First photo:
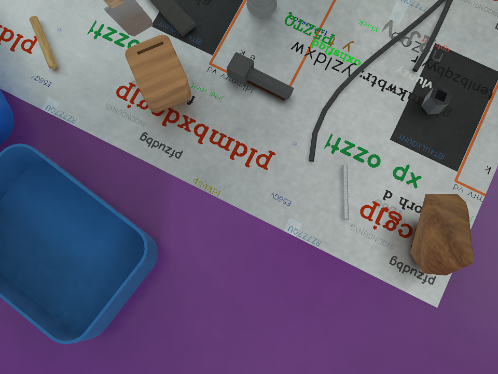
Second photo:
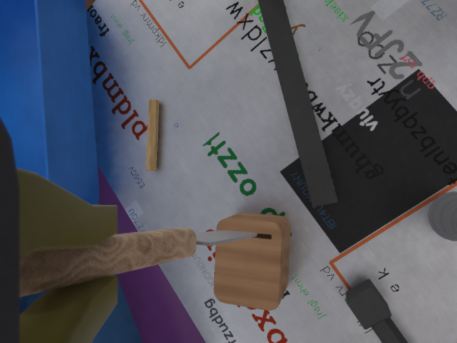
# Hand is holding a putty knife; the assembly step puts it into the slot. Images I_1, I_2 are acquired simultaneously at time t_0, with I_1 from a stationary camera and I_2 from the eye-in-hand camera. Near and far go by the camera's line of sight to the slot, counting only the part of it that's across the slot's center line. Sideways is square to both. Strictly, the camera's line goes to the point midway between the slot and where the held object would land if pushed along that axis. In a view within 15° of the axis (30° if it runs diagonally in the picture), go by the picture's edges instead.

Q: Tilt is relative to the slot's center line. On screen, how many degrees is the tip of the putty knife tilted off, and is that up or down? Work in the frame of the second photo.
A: 4°, down
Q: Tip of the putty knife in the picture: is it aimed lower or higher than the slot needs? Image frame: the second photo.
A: lower
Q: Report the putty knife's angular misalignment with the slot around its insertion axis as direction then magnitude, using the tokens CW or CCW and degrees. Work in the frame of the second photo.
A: CCW 2
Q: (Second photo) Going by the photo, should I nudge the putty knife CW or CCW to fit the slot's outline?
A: Nudge it 2° CW.
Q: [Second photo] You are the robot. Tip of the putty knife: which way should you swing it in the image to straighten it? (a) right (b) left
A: b
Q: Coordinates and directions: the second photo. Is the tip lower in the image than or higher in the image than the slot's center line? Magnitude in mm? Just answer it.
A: Higher, 5.9 mm
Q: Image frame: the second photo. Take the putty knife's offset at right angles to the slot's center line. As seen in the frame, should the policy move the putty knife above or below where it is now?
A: Below
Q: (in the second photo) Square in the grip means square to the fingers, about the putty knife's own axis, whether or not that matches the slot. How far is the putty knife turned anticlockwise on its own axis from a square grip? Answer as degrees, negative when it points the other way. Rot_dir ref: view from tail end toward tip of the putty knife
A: 1
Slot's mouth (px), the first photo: (150, 48)
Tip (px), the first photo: (143, 30)
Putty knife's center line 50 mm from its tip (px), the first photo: (119, 4)
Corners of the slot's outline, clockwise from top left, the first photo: (136, 52), (162, 41), (163, 44), (138, 54)
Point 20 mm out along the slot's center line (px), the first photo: (146, 38)
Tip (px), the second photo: (242, 232)
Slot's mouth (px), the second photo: (251, 235)
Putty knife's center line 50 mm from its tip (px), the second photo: (193, 240)
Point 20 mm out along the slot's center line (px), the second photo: (243, 240)
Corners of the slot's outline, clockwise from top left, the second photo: (232, 230), (271, 234), (271, 239), (232, 235)
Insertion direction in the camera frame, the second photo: [0.31, 0.01, 0.95]
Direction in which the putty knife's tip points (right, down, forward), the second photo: [0.50, 0.08, 0.86]
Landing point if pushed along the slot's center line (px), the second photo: (252, 226)
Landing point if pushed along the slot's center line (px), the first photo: (148, 42)
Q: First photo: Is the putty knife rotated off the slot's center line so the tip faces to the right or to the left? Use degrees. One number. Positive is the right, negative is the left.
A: 12
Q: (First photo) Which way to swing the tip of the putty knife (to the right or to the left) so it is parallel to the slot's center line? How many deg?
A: Left, 12°
